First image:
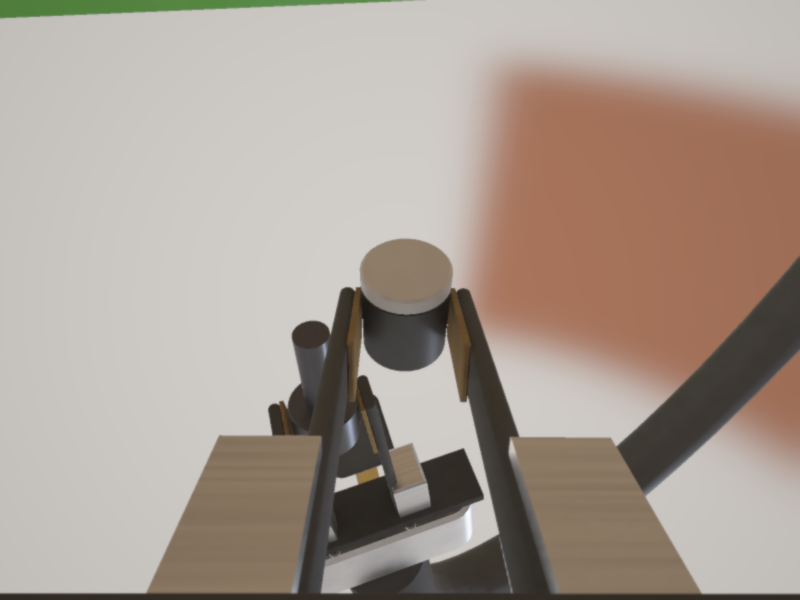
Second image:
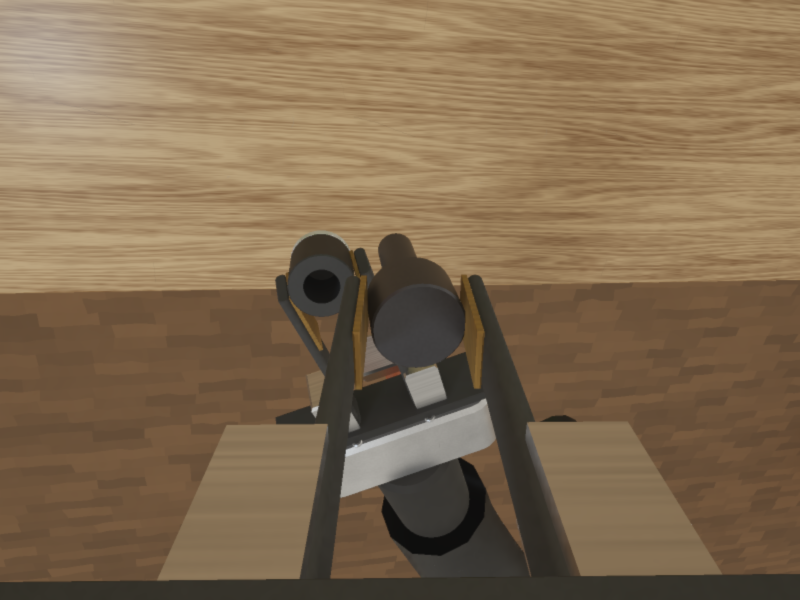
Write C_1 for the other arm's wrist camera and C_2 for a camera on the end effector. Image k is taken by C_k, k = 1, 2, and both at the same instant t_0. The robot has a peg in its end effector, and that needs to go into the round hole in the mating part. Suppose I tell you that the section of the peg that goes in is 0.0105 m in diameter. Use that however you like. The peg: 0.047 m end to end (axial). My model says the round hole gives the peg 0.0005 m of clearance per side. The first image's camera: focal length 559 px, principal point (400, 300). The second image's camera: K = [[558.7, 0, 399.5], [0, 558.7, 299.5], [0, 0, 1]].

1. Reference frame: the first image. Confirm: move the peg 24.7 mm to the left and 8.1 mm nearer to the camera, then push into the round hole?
Not yet. That move goes the wrong way. Tilt the peg's back end 3 degrees further from the camera, pivoting on its tip. Move the peg 24.7 mm to the right and 8.1 mm nearer to the camera. Then guide it straight in.
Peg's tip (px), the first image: (310, 334)
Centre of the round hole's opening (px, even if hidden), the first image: (404, 339)
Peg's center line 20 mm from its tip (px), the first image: (318, 379)
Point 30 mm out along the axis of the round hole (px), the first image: (402, 402)
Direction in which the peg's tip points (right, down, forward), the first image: [-0.01, -0.72, -0.70]
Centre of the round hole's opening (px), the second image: (321, 286)
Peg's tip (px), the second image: (395, 249)
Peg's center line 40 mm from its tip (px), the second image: (415, 313)
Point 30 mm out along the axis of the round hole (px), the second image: (322, 330)
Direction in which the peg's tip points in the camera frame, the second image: [-0.12, -0.46, 0.88]
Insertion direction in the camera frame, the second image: [-0.13, -0.41, 0.90]
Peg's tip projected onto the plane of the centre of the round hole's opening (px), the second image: (393, 244)
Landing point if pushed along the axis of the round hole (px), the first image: (308, 322)
